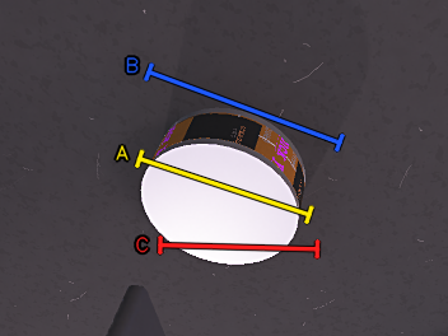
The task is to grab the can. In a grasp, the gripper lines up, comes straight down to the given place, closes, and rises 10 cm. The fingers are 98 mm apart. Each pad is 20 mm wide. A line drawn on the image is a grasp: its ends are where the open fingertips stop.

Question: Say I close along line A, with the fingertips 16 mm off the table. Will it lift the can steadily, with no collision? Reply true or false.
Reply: true
